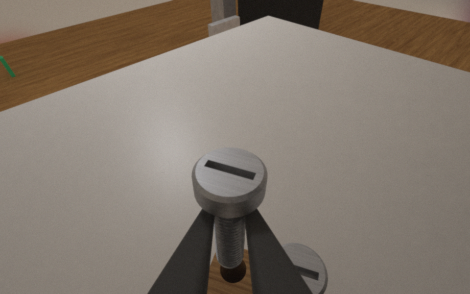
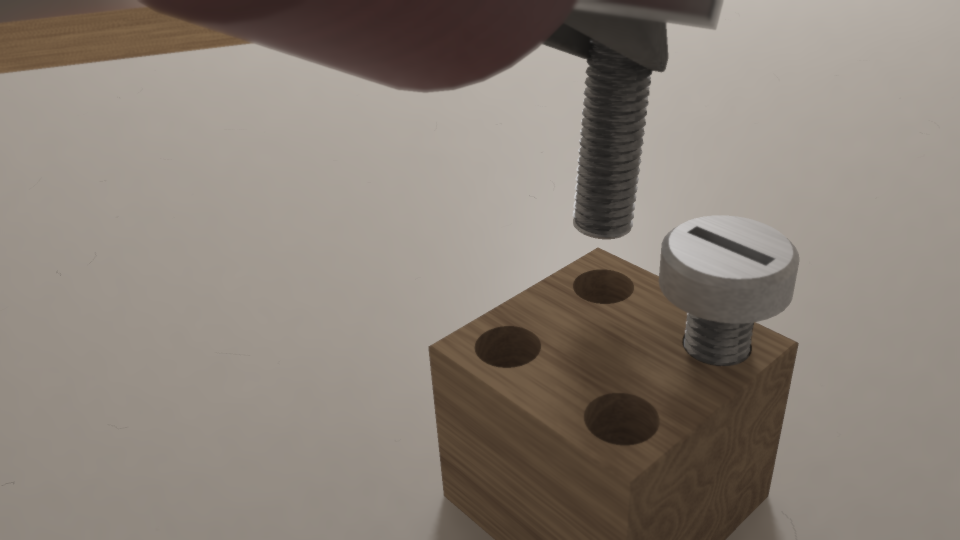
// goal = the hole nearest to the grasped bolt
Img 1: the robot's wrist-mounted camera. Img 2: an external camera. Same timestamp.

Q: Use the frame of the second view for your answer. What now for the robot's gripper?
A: Swing the grasped bolt's tail end 4° left and 2° closer to the camera, pivoting on its tip. Shift the grasped bolt 1.2 mm right and 0.9 mm closer to the camera. Then push it straight in.
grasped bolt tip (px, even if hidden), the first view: (229, 255)
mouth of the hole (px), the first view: (233, 268)
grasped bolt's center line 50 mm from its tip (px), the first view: (229, 214)
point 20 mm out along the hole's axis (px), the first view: (232, 258)
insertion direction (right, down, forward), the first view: [0.04, 0.72, 0.69]
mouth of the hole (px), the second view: (603, 286)
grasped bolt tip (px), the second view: (602, 225)
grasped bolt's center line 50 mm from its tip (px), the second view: (618, 78)
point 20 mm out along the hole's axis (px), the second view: (605, 236)
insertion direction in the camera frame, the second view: [0.05, 0.84, 0.54]
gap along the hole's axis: 23.4 mm
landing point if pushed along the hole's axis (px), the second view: (599, 284)
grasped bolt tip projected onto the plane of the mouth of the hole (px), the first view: (231, 268)
